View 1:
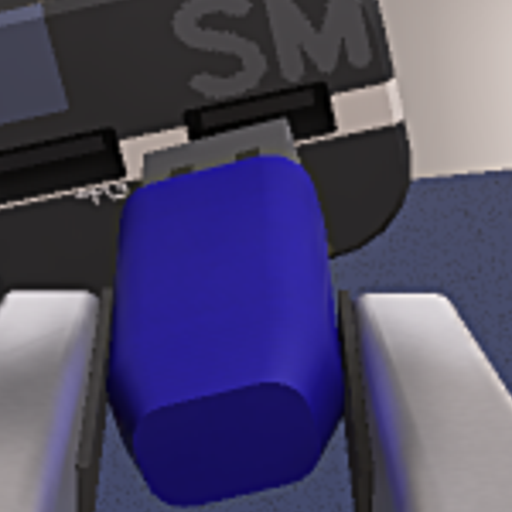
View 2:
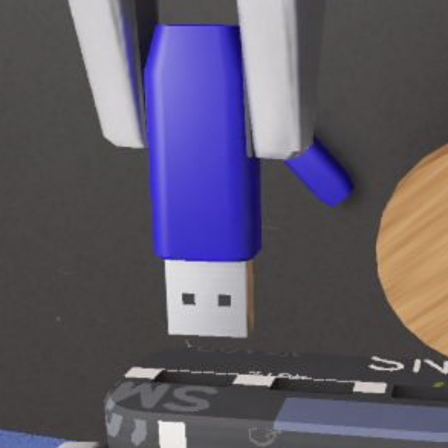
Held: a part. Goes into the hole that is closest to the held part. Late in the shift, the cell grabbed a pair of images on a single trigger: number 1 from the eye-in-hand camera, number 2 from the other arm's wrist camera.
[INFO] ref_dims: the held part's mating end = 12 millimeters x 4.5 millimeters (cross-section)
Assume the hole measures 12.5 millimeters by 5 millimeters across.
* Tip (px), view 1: (221,159)
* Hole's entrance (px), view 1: (260,122)
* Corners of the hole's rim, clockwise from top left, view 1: (181,111), (326,79), (338,133), (194,163)
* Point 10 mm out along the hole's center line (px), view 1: (263,170)
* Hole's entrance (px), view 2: (195,378)
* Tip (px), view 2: (211,332)
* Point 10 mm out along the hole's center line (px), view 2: (191,316)
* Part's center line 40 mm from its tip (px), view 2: (201,49)
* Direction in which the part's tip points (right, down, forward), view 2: [0.00, 0.94, 0.34]
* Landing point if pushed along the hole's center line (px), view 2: (213,381)
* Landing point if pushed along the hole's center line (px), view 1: (220,121)
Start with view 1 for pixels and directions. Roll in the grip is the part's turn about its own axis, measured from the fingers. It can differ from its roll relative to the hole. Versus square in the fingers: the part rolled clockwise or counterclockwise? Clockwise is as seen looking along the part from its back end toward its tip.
Counterclockwise
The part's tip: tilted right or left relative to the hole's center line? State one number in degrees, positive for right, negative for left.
0.3
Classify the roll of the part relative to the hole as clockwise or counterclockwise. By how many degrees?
Counterclockwise, 2.6°
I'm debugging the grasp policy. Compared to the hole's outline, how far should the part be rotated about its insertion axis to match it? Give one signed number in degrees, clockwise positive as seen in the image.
2.6°
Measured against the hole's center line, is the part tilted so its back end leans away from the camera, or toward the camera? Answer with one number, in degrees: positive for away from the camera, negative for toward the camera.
0.5
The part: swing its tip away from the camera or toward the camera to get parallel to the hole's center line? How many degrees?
Away, 0.5°
